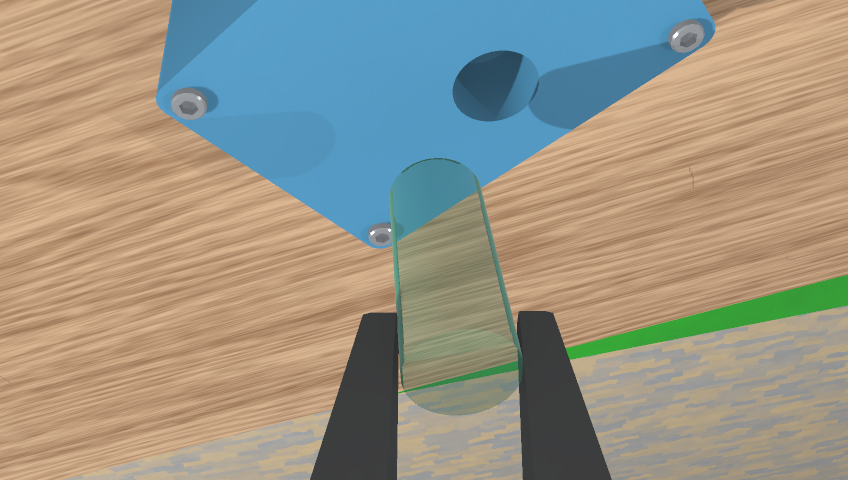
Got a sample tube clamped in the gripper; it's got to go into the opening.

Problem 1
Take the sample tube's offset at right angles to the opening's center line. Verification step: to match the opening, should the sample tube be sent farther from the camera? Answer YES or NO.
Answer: NO

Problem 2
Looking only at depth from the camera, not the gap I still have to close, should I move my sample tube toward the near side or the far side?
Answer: Toward the near side.

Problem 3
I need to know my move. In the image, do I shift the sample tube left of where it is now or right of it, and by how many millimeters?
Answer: Right of it, 16 mm

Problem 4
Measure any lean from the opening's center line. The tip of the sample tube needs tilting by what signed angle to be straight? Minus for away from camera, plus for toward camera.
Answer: +13.1°

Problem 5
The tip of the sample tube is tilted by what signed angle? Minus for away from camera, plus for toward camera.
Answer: -13.1°

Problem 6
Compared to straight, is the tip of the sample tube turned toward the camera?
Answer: No
